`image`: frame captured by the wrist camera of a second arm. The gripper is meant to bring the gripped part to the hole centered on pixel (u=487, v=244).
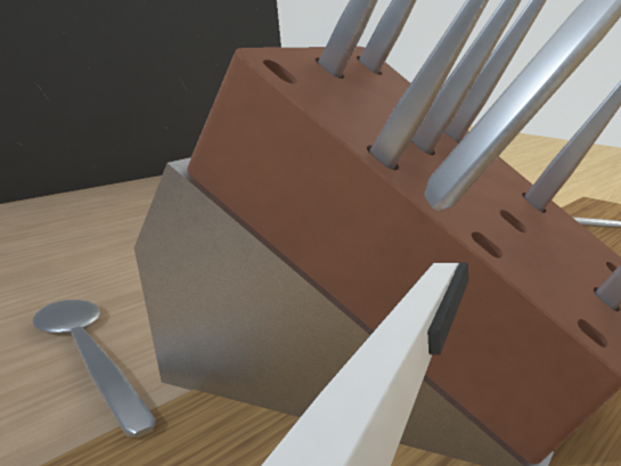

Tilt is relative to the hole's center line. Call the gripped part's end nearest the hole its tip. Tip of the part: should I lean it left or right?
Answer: Right.

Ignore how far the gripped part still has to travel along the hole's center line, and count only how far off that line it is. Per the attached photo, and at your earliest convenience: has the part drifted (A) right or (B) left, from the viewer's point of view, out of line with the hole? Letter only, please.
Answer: B

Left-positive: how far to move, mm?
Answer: -20.2 mm

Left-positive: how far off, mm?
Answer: 20.2 mm

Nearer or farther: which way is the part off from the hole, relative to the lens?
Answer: Nearer

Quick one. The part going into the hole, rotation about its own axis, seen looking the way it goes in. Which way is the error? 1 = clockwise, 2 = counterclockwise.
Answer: 1

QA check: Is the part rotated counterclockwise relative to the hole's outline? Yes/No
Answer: No

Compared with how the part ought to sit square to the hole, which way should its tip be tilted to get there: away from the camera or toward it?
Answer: Away from the camera

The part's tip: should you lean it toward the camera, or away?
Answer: away

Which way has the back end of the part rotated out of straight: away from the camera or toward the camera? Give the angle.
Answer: Away from the camera, 11°
